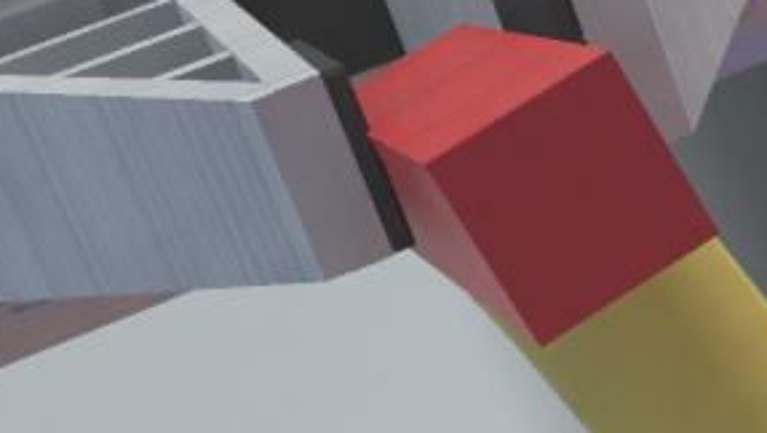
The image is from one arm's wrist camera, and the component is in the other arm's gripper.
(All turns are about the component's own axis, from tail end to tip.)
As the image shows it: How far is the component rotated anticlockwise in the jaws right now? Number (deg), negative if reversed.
+10
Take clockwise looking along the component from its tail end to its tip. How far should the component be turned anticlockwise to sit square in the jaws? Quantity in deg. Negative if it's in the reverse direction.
+10
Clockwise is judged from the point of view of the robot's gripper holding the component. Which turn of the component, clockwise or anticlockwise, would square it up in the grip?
anticlockwise
